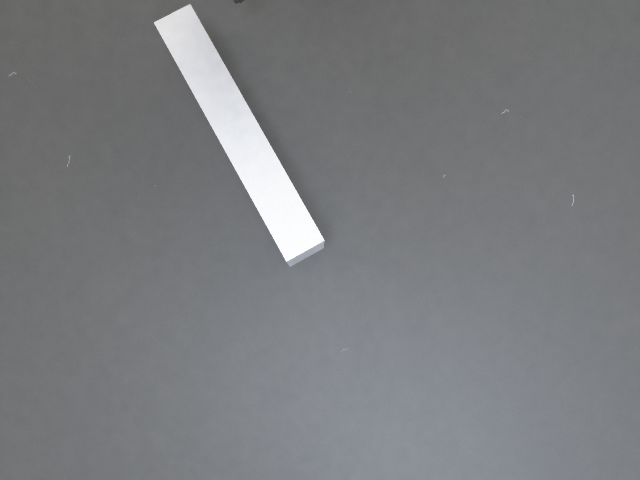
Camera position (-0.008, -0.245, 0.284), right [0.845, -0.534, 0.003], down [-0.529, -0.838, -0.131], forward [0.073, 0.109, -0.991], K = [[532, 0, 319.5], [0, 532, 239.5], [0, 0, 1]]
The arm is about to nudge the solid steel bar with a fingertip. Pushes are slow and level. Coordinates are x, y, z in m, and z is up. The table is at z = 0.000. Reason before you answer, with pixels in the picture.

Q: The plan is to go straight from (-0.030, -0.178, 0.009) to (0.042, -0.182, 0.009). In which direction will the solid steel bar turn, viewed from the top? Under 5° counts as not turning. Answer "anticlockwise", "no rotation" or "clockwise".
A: Center of mass: (241, 138)
Path: (214, 223) to (334, 157)
Looking along the push, its line passes 0.031 m right of the center of mass.
Pushing on the right turns it counterclockwise.
Answer: anticlockwise
